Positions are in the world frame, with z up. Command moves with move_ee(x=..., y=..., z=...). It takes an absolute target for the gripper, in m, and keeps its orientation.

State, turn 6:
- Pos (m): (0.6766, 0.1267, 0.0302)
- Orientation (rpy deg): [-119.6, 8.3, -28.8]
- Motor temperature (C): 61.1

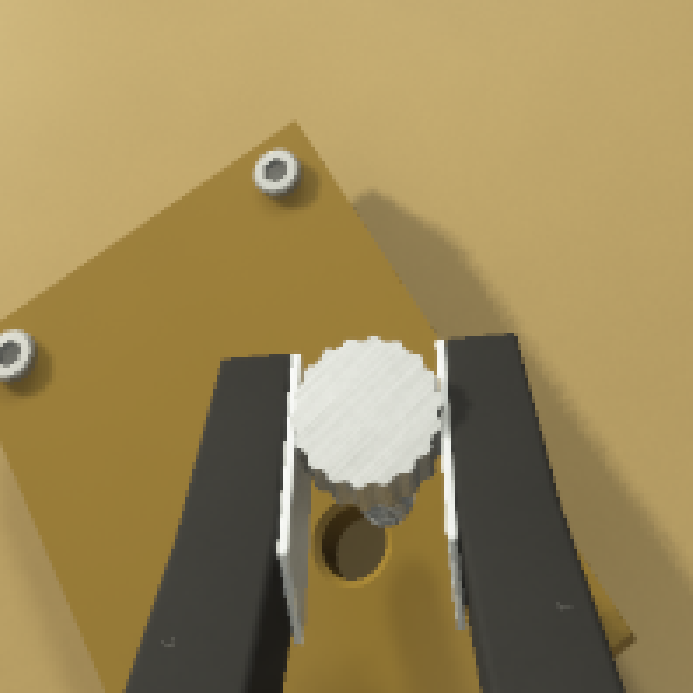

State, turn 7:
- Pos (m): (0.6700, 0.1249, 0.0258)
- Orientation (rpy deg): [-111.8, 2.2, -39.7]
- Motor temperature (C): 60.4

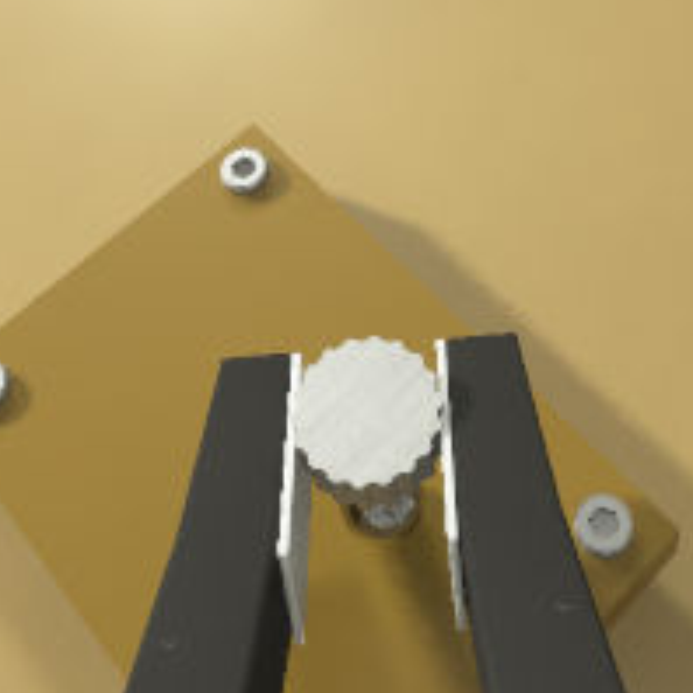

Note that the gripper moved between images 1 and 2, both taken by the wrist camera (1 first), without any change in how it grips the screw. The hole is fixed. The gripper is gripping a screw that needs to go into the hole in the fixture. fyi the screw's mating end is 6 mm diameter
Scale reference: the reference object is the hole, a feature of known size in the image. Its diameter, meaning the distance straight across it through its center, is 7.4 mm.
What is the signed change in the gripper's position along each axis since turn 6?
(-0.0066, -0.0018, -0.0044)
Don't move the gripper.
move_ee(x=0.6700, y=0.1249, z=0.0258)
